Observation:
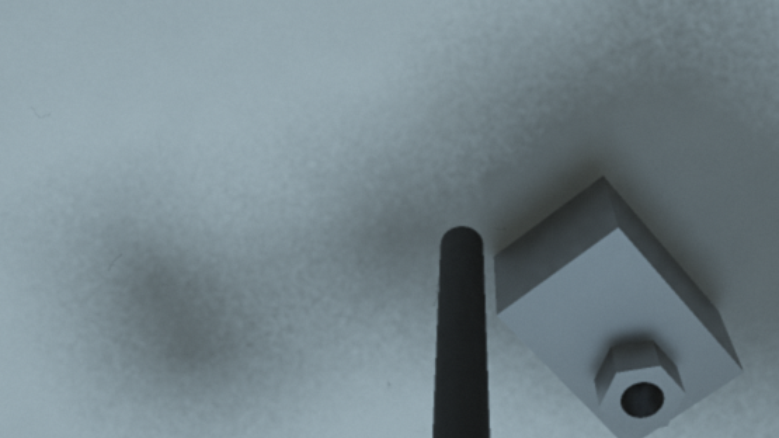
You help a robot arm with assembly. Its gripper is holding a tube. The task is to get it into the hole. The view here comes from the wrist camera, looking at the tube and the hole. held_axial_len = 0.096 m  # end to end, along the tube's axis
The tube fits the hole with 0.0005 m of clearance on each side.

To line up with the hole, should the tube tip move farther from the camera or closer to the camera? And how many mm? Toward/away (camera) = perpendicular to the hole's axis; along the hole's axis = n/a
Farther, 39.8 mm
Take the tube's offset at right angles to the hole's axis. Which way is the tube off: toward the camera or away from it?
Toward the camera, 39.8 mm.
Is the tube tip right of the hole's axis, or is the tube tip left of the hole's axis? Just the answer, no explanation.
Left
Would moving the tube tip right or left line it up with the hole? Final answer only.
Right
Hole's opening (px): [642, 400]
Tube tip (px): [461, 245]
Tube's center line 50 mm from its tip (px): [461, 422]
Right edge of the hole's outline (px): [664, 396]
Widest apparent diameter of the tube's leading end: 43 px
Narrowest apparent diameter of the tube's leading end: 38 px
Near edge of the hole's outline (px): [640, 382]
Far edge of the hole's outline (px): [644, 417]
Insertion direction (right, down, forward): [-0.06, -0.45, 0.89]
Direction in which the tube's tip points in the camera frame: [-0.06, -0.45, 0.89]
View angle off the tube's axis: 28°
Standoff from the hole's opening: 1.2 mm
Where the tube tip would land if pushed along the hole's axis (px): [461, 242]
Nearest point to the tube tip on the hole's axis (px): [643, 404]
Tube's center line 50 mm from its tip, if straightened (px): [461, 422]
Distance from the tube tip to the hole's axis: 49.0 mm
